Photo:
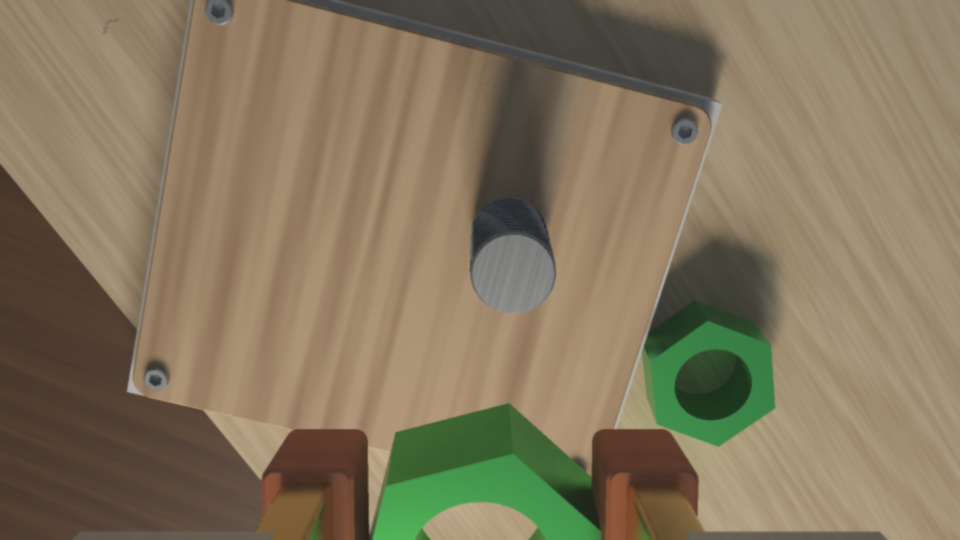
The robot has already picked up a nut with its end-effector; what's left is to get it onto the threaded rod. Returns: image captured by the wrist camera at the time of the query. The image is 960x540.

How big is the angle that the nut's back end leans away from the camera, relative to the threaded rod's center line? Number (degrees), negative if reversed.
0.0

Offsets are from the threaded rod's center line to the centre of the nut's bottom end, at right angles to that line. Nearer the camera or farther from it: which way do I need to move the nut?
Nearer the camera.

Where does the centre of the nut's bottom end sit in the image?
(479, 503)

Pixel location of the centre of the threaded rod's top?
(513, 274)

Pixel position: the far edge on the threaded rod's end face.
(514, 312)

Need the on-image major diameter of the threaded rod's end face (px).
81 px

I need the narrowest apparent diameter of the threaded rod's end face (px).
77 px

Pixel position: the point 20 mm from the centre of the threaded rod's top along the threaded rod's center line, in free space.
(517, 311)

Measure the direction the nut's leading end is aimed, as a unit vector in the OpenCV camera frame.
[0.00, -0.30, 0.95]

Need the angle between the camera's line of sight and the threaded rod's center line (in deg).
17.6°

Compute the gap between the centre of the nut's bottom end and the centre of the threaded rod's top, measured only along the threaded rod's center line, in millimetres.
54.7 mm

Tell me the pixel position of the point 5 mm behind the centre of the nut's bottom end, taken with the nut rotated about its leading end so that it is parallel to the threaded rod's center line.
(479, 524)

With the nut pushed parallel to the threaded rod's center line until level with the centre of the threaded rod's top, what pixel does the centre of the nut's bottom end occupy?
(479, 345)

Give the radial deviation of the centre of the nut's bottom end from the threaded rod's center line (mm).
15.0 mm
